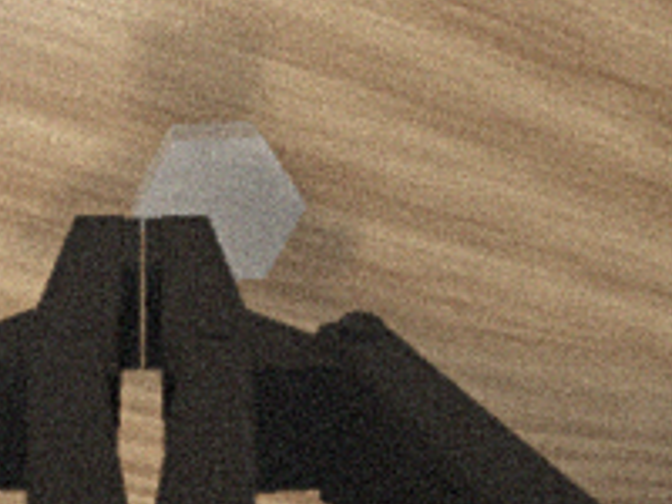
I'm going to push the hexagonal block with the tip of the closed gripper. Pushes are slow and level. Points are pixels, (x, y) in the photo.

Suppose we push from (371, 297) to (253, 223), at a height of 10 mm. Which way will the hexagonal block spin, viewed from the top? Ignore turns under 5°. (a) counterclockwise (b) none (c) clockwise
b

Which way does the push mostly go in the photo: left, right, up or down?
left
